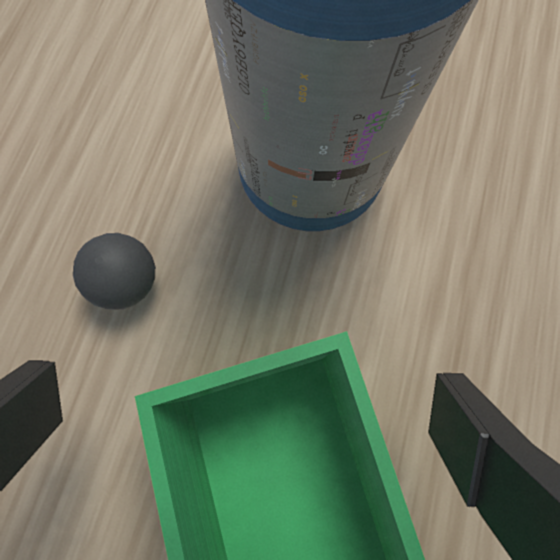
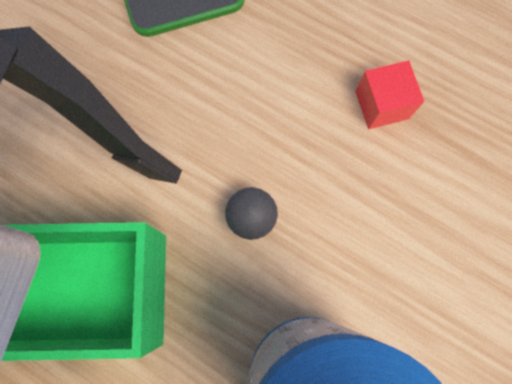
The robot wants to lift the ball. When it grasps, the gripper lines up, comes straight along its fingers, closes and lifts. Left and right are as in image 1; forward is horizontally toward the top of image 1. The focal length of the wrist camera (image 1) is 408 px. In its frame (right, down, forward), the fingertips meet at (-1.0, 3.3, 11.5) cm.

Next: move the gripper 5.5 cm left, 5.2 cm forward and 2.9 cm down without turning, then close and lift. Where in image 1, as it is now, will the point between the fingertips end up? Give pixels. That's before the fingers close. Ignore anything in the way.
(110, 254)

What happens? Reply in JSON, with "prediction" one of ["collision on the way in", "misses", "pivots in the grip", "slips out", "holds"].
{"prediction": "holds"}

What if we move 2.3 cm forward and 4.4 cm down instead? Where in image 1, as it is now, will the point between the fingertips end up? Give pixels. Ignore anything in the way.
(255, 334)

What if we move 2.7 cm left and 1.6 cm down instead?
(165, 395)

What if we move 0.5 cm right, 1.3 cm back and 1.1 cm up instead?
(258, 450)

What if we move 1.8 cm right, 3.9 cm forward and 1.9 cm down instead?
(303, 279)

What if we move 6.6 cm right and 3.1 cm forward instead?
(467, 290)

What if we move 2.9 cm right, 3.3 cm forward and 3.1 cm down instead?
(330, 304)

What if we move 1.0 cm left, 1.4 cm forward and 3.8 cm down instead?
(227, 357)

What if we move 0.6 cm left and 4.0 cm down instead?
(237, 393)
